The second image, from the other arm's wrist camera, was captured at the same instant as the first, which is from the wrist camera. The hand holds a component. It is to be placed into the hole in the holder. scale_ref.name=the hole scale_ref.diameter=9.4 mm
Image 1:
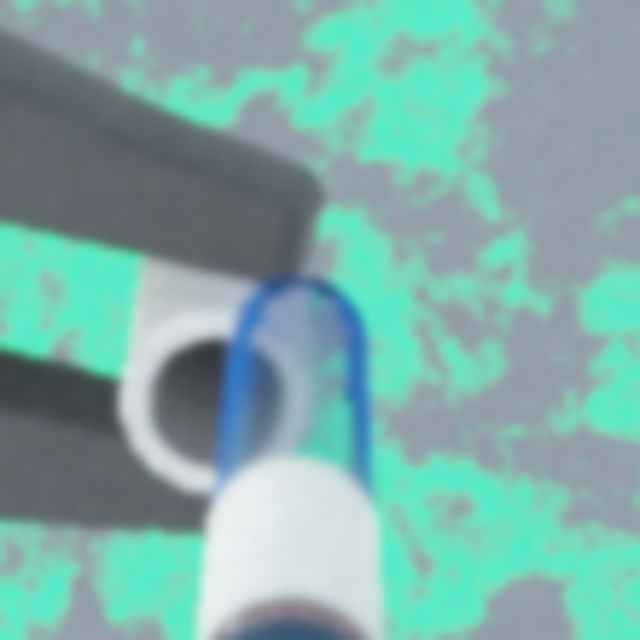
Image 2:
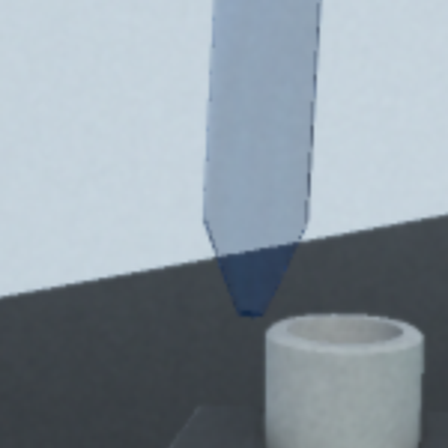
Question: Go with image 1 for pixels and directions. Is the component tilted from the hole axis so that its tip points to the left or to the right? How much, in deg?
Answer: right, 1°
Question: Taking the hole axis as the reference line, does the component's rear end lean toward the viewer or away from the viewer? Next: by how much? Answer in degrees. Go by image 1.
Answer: away, 2°
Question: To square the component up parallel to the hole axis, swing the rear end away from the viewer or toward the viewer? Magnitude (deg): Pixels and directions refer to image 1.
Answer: toward, 2°
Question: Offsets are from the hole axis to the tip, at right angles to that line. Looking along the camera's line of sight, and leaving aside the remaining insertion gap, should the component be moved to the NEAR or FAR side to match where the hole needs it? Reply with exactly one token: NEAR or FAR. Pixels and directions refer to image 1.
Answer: FAR
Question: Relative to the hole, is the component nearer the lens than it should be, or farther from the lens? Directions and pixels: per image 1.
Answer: Nearer
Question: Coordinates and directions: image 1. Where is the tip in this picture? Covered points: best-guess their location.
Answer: (301, 302)
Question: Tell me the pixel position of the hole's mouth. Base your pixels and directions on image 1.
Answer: (217, 403)
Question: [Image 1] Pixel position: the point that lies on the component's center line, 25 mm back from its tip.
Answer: (296, 436)
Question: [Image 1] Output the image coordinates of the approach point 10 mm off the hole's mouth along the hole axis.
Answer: (215, 453)
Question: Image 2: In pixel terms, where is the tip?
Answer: (250, 314)
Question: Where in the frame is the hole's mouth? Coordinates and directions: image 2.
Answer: (345, 330)
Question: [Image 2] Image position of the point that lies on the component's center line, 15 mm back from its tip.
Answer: (259, 135)
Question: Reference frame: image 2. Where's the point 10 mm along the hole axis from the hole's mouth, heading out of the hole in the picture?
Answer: (348, 207)
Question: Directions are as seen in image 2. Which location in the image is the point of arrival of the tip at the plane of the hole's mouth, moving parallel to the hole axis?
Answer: (250, 316)
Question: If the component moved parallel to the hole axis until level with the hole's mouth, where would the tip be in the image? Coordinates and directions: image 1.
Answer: (301, 302)
